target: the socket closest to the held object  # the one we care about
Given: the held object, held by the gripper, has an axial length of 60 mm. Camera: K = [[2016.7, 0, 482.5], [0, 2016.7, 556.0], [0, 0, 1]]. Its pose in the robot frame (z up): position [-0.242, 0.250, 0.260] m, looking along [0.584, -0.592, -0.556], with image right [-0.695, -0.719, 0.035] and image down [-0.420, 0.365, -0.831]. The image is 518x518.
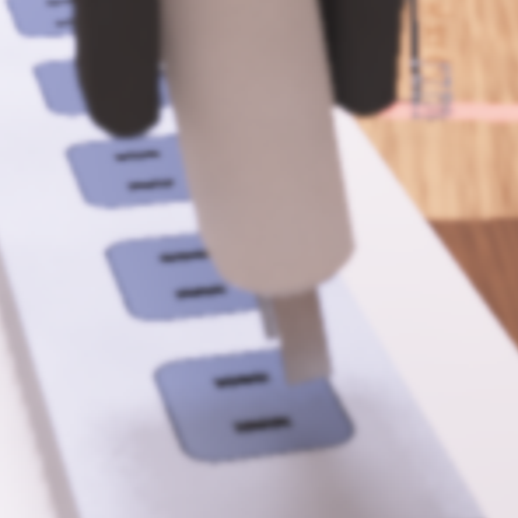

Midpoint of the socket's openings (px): [252, 401]
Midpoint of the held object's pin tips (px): [298, 356]
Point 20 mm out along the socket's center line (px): [247, 268]
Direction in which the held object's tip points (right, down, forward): [0.11, 0.80, 0.60]
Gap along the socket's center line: 9 mm
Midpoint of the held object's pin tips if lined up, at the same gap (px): [250, 340]
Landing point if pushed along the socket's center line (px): [299, 419]
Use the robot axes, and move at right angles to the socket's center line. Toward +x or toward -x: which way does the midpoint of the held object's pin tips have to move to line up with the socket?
+x
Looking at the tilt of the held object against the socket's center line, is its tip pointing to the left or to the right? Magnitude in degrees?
Right, 8.5°
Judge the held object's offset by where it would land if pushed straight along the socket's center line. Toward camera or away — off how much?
5 mm toward the camera.
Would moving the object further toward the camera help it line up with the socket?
No
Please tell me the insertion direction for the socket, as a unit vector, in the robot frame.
[0.00, 0.00, -1.00]
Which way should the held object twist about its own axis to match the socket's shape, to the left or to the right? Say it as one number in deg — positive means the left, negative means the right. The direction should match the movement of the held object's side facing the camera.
0.0
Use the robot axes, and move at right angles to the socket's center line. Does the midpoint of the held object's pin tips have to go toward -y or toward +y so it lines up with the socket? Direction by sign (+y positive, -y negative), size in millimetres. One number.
2
